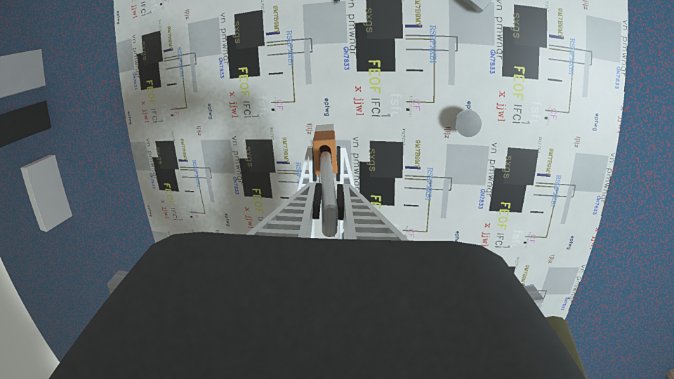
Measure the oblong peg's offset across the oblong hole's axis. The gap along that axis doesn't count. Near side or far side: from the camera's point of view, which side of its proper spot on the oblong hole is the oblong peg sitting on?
Far side
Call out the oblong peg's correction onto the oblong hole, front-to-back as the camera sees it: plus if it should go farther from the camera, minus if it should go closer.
-2 mm
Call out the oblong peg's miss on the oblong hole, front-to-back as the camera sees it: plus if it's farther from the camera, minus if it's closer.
+2 mm
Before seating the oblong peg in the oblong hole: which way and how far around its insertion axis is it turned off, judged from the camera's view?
clockwise 6°
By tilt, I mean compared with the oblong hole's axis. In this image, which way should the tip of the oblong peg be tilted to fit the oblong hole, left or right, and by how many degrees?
Right, 2 degrees
